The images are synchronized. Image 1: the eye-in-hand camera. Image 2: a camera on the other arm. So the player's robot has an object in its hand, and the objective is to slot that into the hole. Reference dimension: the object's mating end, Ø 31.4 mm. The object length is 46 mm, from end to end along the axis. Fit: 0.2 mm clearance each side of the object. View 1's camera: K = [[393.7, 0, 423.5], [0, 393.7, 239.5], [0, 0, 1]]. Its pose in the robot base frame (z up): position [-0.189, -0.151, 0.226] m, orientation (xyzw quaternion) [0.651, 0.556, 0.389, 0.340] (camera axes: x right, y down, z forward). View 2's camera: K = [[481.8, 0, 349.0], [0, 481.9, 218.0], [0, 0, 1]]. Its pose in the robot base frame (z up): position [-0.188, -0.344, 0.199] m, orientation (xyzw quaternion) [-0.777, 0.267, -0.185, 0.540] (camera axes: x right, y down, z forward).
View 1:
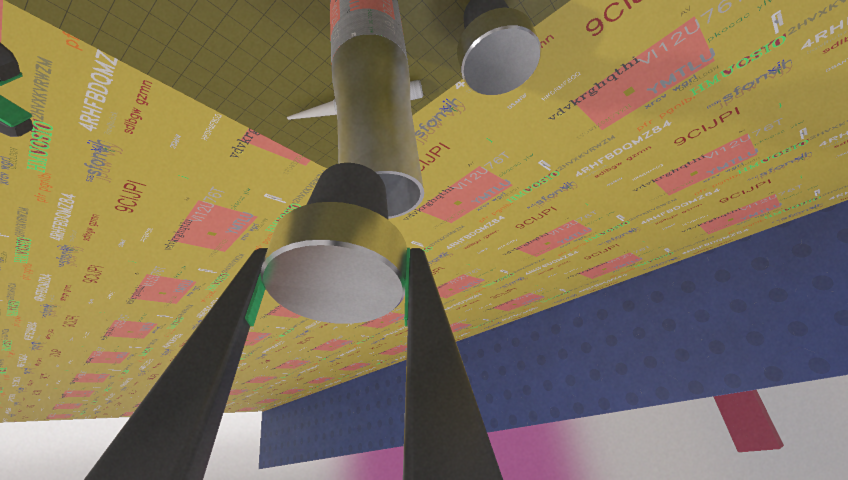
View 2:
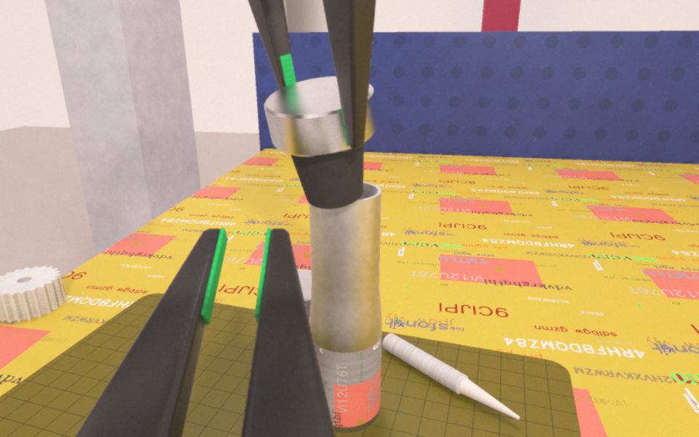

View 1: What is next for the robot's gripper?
Tilt the object's rear end 8° to the right and 13° further from the camera, pivoting on its leading end. Move the object 11.8 mm to the right and 11.6 mm further from the camera. Then slide it straight in.

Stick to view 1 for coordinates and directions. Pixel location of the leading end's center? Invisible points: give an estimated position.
(352, 189)

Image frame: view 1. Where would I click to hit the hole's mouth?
(382, 197)

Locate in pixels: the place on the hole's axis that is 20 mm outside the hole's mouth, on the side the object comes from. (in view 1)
(386, 239)

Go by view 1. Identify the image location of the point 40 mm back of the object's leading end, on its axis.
(337, 273)

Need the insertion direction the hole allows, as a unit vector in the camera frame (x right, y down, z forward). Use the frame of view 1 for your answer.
[-0.13, -0.88, 0.47]

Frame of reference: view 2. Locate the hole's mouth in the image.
(345, 190)

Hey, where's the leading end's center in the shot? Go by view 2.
(334, 193)

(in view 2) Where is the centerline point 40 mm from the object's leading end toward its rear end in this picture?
(320, 108)

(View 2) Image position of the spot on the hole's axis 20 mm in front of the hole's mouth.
(344, 149)

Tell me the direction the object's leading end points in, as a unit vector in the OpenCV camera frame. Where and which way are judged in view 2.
[0.13, 0.82, 0.55]

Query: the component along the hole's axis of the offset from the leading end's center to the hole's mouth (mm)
3.5 mm

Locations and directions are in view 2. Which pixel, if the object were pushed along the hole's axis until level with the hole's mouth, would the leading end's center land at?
(334, 200)

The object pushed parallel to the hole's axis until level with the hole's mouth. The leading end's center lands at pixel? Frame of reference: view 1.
(351, 182)

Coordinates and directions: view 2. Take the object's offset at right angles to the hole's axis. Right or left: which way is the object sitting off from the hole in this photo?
left

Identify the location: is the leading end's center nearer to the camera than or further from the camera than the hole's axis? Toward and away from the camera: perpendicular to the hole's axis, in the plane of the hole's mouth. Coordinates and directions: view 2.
Nearer

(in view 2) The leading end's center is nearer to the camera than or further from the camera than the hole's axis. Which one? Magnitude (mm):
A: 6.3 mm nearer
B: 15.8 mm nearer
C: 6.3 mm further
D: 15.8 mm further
B
